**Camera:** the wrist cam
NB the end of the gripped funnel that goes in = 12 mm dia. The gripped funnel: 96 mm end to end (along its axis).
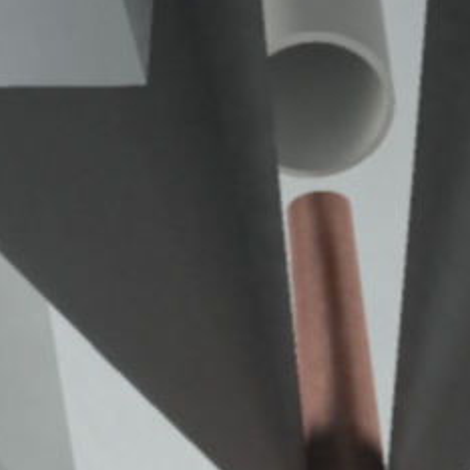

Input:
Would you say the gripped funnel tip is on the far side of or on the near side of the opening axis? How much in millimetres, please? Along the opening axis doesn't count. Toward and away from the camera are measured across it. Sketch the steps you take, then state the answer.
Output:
Tip at (318, 209), opening at (313, 112)
Gap along the axis ≈ 3.9 mm
Pushed straight in, it lands at (316, 188)
Its miss has a component of 76.0 px to the far side
Scale that way ≈ 5.8 px/mm
Offset = 76.0 / 5.8 = 13.1 mm
Final answer: 13.1 mm to the far side

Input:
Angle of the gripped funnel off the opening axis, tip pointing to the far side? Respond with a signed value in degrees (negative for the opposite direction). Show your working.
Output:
Tip at (318, 209)
30 mm back along its center line: (339, 406)
If it were straight, that would be at (336, 385)
The difference has a component of 25.4 px to the far side
At about 3.76 px/mm, that's 25.4 / 3.76 = 6.8 mm
Its tail end leans asin(6.8 / 30) = 13° that way, so its tip points to the near side
Final answer: -13

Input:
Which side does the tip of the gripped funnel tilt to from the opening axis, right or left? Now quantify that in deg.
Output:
0°

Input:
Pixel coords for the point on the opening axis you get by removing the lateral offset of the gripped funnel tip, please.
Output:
(315, 134)
